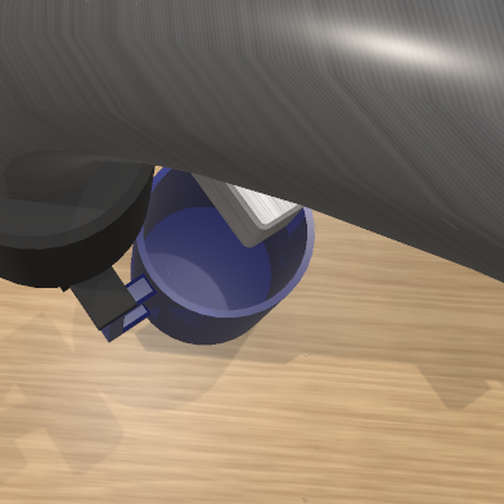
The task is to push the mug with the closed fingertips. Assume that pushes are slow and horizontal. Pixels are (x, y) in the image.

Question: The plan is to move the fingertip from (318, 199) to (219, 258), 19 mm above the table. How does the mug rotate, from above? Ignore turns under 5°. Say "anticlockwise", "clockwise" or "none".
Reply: none
